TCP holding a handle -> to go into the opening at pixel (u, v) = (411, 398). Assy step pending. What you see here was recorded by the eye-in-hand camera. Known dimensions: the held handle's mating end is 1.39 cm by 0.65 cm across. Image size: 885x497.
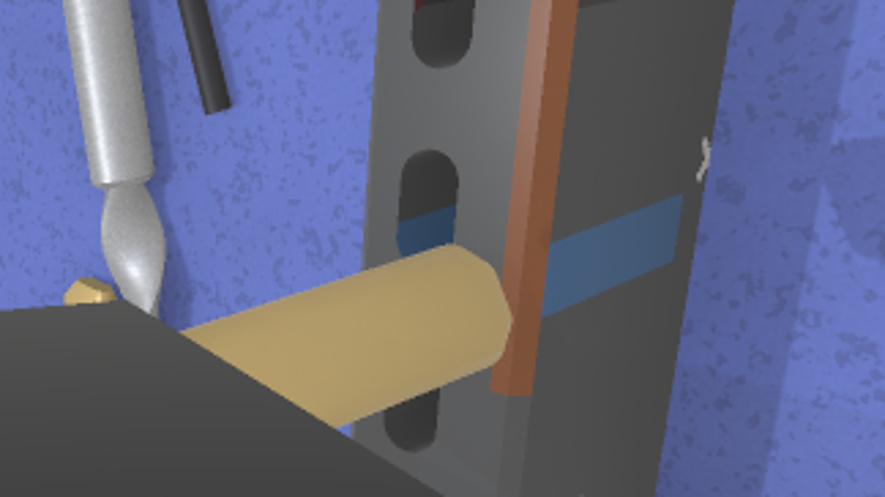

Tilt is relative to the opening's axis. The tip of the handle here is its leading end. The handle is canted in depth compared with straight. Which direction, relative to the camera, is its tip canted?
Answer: Toward the camera

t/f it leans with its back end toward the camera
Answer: false

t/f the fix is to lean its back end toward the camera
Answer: true

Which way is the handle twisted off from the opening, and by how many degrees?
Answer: Counterclockwise, 28.0°

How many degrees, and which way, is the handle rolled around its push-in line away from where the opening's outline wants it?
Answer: 28.0° counterclockwise.

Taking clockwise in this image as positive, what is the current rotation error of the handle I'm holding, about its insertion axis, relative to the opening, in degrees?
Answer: -28.0°

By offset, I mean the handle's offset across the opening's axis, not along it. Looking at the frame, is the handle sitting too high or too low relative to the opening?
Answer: Too high

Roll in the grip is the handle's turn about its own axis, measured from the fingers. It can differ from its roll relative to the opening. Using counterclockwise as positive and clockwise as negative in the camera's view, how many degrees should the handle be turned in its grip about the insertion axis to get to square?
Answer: -28.0°

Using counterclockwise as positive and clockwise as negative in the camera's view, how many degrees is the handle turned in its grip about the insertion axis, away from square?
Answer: +28.0°

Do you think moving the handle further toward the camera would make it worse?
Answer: Yes

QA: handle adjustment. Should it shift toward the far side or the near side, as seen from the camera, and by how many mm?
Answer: Far side, 21.9 mm
